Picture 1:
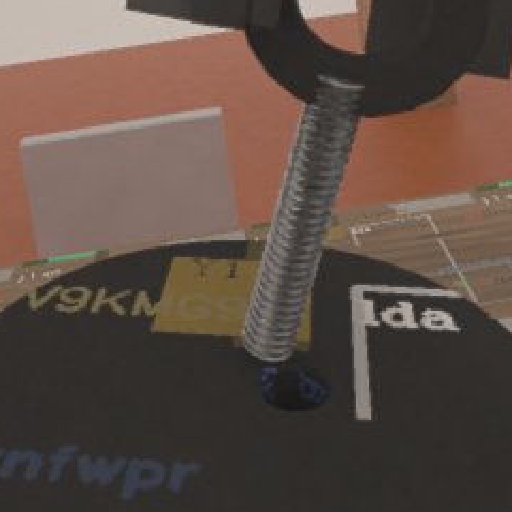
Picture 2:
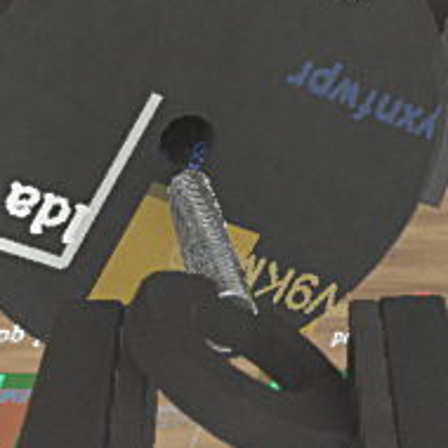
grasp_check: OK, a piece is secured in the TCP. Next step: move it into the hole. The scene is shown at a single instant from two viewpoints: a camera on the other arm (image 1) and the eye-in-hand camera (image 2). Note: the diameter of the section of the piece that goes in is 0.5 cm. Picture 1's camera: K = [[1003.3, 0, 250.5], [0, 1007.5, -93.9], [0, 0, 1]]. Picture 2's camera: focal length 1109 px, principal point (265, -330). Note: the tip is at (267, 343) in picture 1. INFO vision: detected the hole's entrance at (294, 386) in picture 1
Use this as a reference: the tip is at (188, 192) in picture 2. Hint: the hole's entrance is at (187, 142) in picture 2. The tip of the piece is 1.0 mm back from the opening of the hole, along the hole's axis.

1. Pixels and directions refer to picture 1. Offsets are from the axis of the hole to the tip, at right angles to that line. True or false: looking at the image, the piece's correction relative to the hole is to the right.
True

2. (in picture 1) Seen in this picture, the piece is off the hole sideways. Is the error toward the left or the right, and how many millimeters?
Toward the left, 2.5 mm

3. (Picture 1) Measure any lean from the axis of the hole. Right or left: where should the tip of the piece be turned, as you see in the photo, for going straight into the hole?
right

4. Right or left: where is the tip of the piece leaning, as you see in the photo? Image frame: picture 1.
left

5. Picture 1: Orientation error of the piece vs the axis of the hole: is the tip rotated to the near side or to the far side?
Far side

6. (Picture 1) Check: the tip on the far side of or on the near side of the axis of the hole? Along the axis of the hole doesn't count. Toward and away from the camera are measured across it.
Far side
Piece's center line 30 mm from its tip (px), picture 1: (348, 52)
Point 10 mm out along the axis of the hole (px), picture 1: (298, 277)
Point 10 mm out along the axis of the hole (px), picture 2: (209, 198)
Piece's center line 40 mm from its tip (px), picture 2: (254, 402)
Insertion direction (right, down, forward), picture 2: [-0.29, -0.17, 0.94]
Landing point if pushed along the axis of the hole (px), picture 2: (187, 187)
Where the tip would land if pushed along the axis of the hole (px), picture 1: (266, 352)

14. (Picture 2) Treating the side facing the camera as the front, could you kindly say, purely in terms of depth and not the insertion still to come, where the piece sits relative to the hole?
Behind it

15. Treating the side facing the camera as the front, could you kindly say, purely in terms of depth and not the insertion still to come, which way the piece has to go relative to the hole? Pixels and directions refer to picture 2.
Toward the front
